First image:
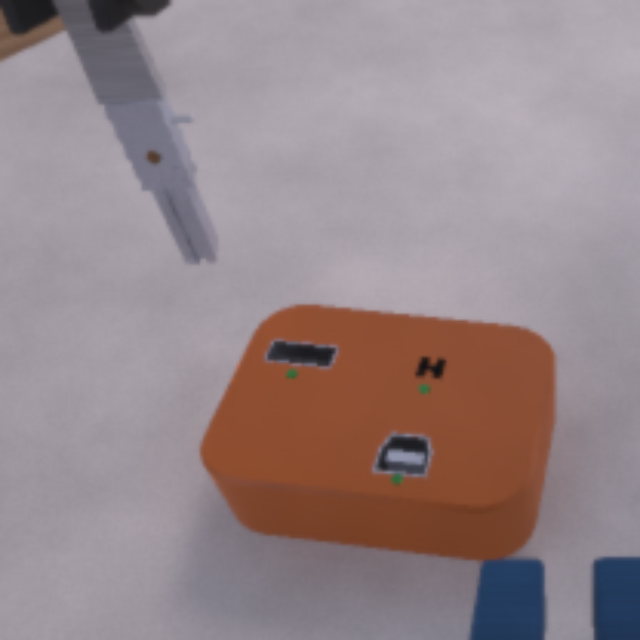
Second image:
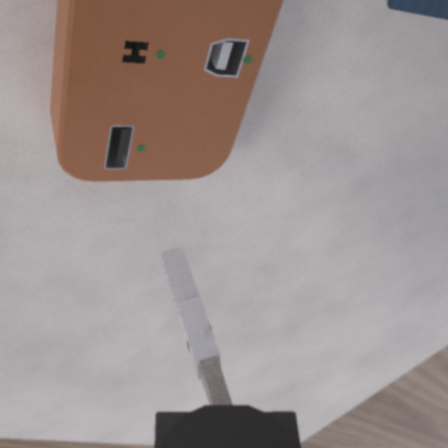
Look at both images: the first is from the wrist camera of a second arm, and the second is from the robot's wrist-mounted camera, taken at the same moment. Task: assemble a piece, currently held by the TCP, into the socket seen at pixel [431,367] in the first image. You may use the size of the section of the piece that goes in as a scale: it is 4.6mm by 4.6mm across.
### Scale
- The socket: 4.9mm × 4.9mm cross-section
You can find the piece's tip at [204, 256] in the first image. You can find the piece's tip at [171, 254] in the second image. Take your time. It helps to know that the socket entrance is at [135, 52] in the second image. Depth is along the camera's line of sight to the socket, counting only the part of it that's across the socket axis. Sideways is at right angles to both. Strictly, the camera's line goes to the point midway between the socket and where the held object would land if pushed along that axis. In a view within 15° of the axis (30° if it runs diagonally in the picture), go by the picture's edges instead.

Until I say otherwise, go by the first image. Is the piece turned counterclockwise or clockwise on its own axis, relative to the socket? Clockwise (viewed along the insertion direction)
Counterclockwise
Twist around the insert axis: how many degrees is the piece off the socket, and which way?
17.2°, counterclockwise
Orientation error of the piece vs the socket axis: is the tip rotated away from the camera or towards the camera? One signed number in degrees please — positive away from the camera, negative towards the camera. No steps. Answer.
0.0
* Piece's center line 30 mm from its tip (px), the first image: [119, 65]
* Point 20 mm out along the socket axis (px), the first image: [415, 285]
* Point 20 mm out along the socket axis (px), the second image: [158, 109]
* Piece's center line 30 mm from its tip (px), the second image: [215, 389]
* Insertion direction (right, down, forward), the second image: [-0.27, -0.68, 0.68]
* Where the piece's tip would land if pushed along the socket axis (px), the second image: [142, 166]
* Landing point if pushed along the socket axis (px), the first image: [259, 377]
